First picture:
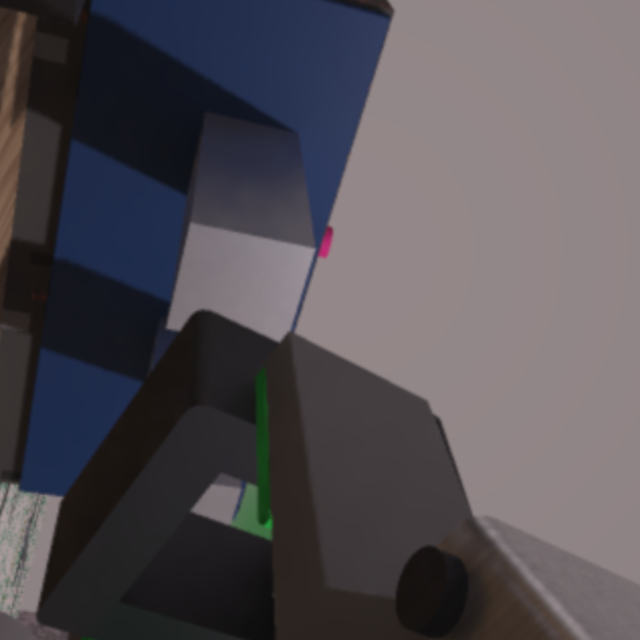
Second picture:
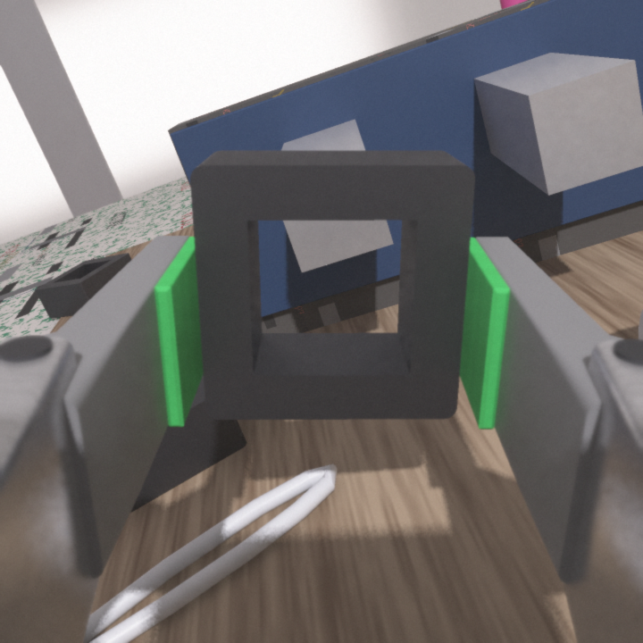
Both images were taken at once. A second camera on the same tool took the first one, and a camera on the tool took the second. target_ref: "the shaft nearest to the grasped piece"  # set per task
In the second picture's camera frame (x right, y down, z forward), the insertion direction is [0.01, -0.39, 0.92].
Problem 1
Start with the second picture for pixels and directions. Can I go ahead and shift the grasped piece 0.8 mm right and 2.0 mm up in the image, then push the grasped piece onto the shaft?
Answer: Not yet. That move goes the wrong way. Tilt the grasped piece's tail end 2° down in the image, pivoting on its leading end. Roll it 18° counterclockwise, as seen from its tail end. Move the grasped piece 0.8 mm right and 2.0 mm down in the image. Then push it straight on.
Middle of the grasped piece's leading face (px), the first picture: (251, 463)
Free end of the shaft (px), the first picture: (239, 289)
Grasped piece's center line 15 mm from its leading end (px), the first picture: (255, 551)
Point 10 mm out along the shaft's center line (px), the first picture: (239, 318)
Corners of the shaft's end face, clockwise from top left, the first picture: (190, 222), (315, 248), (284, 349), (166, 328)
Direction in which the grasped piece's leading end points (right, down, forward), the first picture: [-0.12, -0.50, 0.85]
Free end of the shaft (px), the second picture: (332, 213)
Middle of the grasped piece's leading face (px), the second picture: (329, 267)
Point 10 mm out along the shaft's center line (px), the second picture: (332, 224)
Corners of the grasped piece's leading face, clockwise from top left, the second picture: (208, 150), (452, 150), (437, 371), (221, 372)
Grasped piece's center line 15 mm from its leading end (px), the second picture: (331, 295)
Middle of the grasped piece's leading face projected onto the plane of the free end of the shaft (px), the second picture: (328, 205)
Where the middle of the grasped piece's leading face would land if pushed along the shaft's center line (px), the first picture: (251, 290)

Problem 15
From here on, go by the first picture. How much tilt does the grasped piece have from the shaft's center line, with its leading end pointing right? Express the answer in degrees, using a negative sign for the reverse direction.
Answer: -2

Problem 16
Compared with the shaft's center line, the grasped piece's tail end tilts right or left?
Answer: Right
